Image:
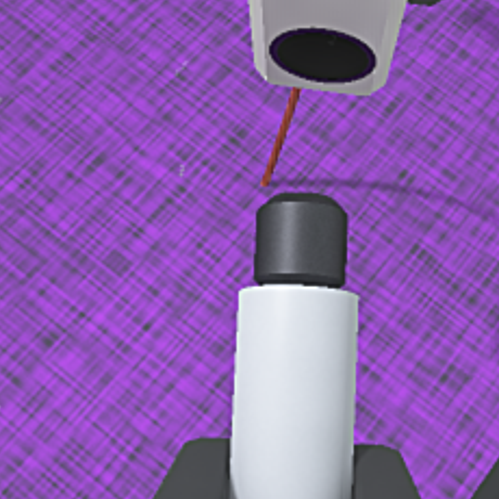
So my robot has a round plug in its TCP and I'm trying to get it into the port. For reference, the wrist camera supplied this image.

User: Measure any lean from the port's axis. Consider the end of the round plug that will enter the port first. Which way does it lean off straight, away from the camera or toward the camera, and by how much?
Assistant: Toward the camera, 3°
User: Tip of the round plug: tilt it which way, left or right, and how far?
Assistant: 5° to the right
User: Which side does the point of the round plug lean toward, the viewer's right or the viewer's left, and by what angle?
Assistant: The viewer's left, 5°
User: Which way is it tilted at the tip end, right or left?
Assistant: left
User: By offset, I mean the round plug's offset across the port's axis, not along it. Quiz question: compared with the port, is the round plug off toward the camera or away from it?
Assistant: Away from it
